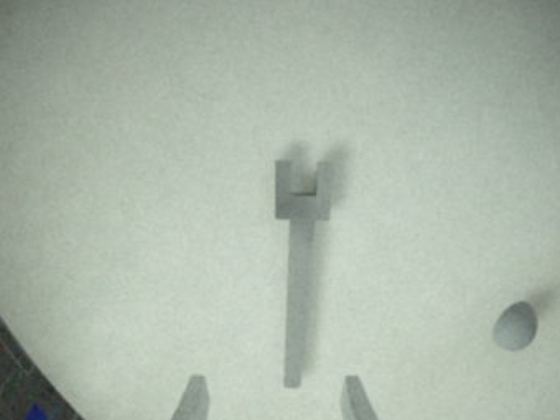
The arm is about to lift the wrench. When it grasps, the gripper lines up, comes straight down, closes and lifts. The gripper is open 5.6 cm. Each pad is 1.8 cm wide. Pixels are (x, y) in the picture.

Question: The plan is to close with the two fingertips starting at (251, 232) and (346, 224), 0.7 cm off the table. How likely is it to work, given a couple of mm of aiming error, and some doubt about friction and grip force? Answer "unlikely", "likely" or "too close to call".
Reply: too close to call
